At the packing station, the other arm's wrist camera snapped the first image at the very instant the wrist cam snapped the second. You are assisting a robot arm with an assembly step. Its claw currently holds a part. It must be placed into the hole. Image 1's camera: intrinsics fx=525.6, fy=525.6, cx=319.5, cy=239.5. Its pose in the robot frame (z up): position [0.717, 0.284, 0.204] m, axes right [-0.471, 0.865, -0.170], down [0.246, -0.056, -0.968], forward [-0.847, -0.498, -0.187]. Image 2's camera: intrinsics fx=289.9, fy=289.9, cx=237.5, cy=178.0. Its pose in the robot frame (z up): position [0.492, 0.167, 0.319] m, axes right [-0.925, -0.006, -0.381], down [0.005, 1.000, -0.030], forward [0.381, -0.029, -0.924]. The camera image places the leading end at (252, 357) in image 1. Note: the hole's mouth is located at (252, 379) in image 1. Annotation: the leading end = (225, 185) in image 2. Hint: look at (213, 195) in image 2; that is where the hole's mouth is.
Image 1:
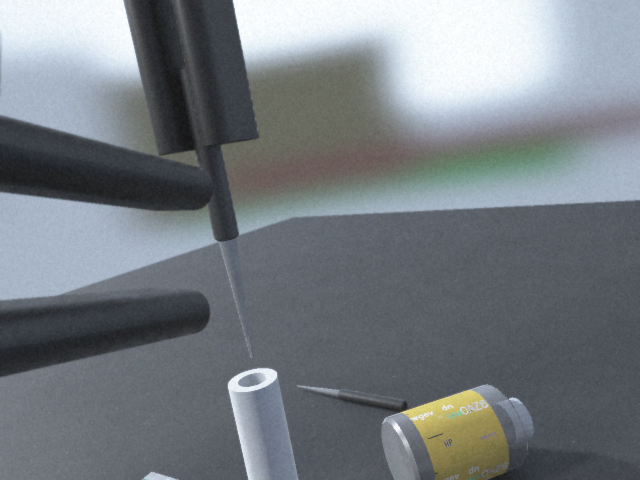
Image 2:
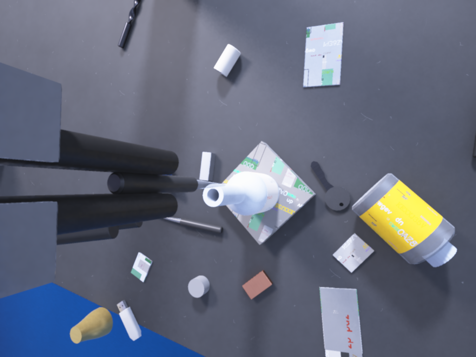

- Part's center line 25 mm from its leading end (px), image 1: (238, 291)
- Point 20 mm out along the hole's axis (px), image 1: (240, 324)
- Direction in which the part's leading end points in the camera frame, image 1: [0.17, 0.97, 0.19]
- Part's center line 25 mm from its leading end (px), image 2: (208, 184)
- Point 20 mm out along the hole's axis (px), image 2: (199, 195)
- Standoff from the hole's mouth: 3 mm
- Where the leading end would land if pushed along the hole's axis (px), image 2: (226, 185)
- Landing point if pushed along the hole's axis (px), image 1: (253, 364)

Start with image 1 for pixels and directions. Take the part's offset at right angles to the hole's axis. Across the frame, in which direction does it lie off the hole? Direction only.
right

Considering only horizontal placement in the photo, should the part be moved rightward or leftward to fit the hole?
It should be moved leftward.

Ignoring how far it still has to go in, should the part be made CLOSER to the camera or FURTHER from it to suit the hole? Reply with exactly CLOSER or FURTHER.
CLOSER
